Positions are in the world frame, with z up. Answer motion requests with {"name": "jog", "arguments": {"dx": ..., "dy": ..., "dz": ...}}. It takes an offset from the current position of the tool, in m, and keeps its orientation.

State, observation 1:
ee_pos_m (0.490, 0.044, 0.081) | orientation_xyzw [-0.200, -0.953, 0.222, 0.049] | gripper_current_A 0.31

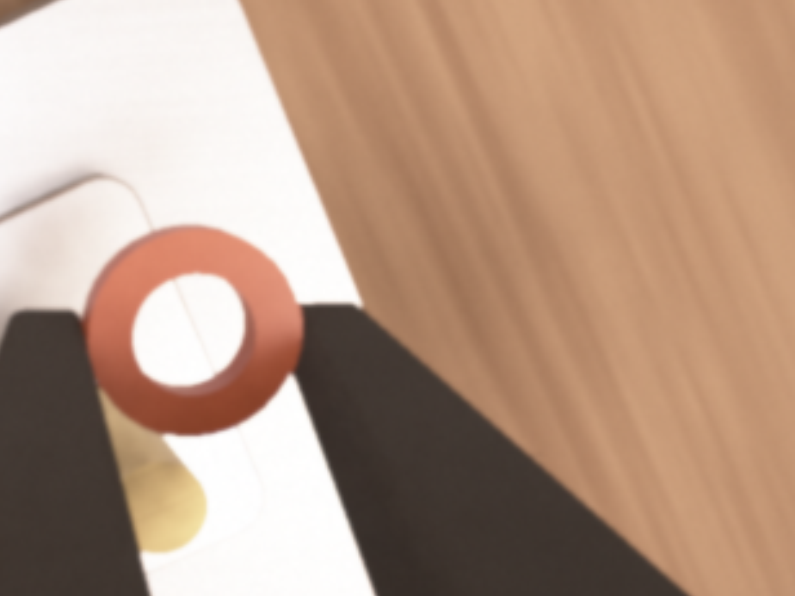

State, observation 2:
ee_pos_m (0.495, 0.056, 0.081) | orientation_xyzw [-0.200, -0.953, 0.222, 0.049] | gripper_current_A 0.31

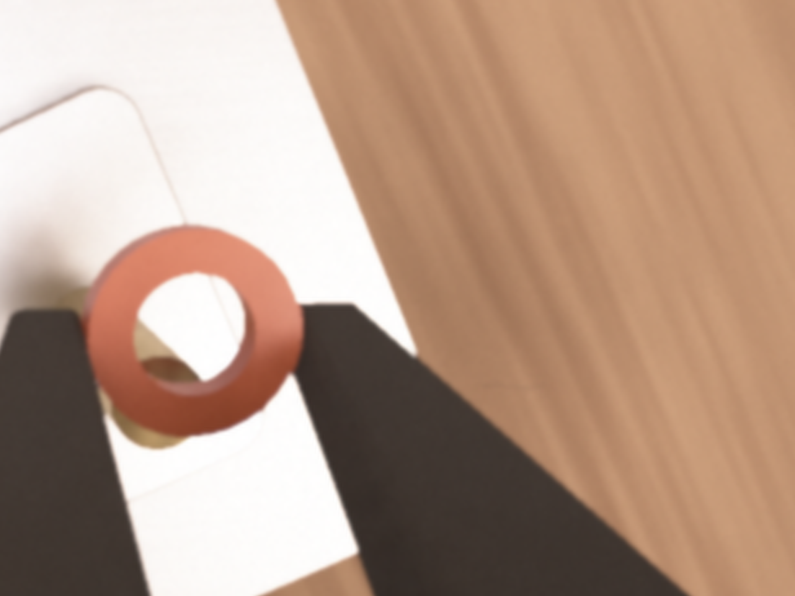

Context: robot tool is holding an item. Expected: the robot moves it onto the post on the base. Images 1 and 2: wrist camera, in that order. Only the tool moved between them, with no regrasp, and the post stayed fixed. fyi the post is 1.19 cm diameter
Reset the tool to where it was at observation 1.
{"name": "jog", "arguments": {"dx": -0.005, "dy": -0.012, "dz": 0.000}}

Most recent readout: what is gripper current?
0.31 A

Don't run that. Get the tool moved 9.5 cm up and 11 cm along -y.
{"name": "jog", "arguments": {"dx": 0.000, "dy": -0.110, "dz": 0.095}}
